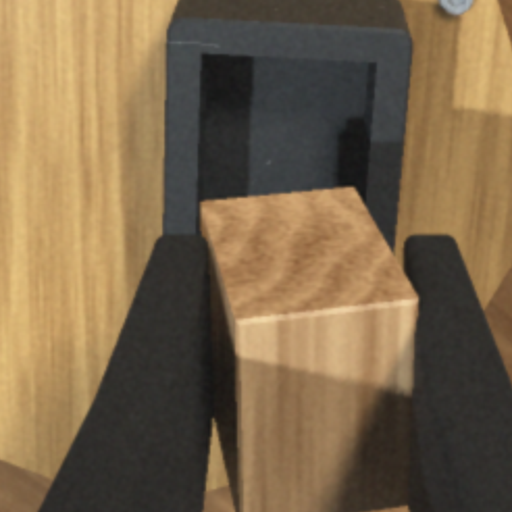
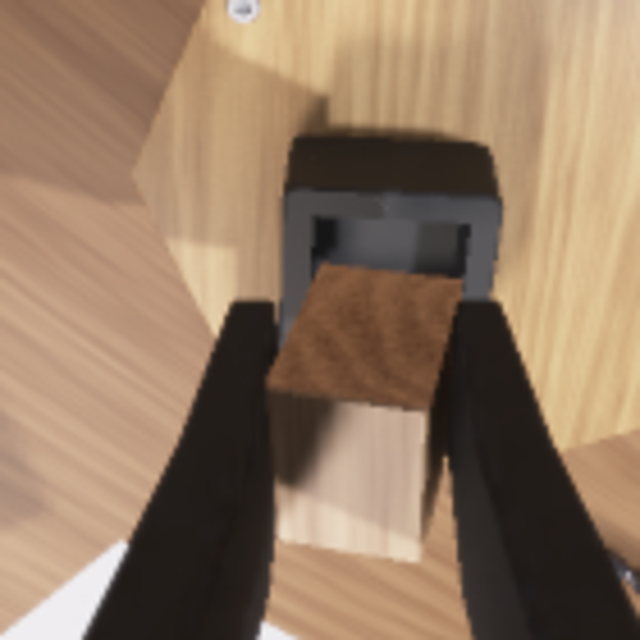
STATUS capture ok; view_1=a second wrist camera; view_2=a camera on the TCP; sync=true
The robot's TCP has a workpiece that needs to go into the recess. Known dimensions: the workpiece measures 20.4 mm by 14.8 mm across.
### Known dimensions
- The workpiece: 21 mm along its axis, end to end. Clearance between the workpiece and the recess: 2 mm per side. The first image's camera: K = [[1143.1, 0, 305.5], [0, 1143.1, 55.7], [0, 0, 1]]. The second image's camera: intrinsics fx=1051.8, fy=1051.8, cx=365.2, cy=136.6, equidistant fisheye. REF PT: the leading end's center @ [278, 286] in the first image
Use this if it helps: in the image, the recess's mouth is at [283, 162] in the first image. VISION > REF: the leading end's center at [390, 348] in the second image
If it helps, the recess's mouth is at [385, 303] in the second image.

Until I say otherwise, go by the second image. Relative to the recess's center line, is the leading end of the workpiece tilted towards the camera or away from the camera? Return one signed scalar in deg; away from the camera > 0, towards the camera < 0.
1
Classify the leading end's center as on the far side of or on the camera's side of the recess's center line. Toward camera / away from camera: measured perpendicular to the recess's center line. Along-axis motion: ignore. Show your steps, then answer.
The second image: leading end at [390, 348], recess at [385, 303]
The first image: leading end at [278, 286], recess at [283, 162]
Let g be the gap along the axis, d the offset away from the second image's camera, and s the offset to the right in the second image
s ≈ 0.5 mm
In the second image it looks 4.9 mm out along the axis: 0.58 g + 0.81 d = 4.9
In the first image it looks 12.2 mm out along the axis: 0.41 g - 0.91 d + 0.06 s = 12.2
Solving: g = 16.6 mm, d = -5.9 mm
Answer: camera's side
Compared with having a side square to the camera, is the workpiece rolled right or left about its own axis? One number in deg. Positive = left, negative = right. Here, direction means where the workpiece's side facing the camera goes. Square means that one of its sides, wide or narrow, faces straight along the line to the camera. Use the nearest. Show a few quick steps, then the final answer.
Across its leading end, its midline runs from [324, 339] to [458, 356]
Square to the camera, that would run from [326, 326] to [455, 368]
So it's rolled about 14° left
Answer: 14
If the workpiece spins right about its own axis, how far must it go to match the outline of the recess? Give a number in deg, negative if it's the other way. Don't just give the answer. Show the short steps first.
Across its leading end, its midline runs from [324, 339] to [458, 356]
Matched to the recess, that would run from [324, 336] to [458, 359]
So it's rolled about 3° left
Answer: 3
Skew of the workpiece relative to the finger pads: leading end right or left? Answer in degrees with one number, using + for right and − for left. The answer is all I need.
12
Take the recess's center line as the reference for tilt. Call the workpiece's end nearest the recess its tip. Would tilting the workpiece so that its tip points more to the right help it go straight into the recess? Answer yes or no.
no
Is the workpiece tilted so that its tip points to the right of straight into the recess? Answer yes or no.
yes
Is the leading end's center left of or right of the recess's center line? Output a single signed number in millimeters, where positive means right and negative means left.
0.5
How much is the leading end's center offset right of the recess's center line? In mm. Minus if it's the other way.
0.5
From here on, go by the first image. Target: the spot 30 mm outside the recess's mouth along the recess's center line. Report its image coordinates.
[278, 306]
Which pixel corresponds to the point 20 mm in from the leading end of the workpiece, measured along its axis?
[324, 410]
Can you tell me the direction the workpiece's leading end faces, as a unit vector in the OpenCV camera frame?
[-0.21, -0.33, 0.92]
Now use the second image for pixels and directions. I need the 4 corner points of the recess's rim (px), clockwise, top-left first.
[313, 215], [471, 223], [450, 381], [307, 374]
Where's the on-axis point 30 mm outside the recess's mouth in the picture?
[389, 472]
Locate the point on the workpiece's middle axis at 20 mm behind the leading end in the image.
[349, 473]
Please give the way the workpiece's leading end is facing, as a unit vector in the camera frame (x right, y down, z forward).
[0.21, -0.43, 0.88]
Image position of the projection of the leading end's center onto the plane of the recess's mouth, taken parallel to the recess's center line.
[388, 264]
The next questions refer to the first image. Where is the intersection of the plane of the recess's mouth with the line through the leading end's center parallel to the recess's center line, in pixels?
[280, 210]
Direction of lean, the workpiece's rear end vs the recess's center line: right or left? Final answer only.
right
